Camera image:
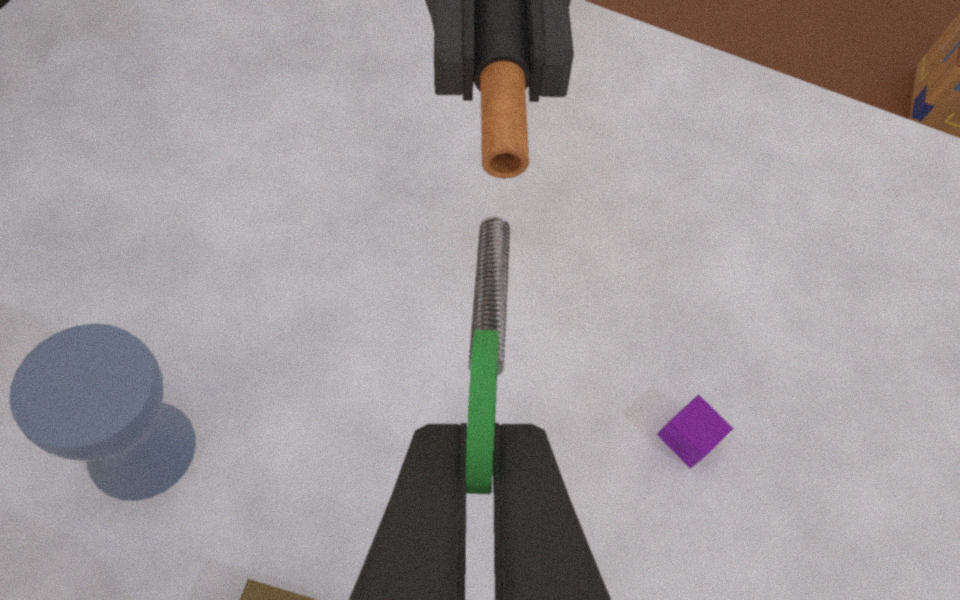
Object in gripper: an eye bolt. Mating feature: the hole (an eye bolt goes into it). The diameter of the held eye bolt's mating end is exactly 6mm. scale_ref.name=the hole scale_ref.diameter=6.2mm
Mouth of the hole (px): (505, 164)
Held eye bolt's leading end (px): (494, 227)
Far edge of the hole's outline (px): (505, 174)
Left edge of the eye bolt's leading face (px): (479, 227)
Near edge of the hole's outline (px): (505, 153)
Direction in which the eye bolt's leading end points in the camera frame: [0.06, -0.75, 0.66]
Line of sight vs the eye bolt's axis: 43 degrees
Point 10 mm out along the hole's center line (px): (506, 204)
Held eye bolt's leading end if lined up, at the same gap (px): (507, 226)
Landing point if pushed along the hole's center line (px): (493, 164)

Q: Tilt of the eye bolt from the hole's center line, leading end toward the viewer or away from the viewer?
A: Away

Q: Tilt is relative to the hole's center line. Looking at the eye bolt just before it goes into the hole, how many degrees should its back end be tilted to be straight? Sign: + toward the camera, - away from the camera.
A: -11°

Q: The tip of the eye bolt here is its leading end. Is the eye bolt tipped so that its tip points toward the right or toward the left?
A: Its tip points toward the right.

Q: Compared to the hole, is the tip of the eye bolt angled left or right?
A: Right.
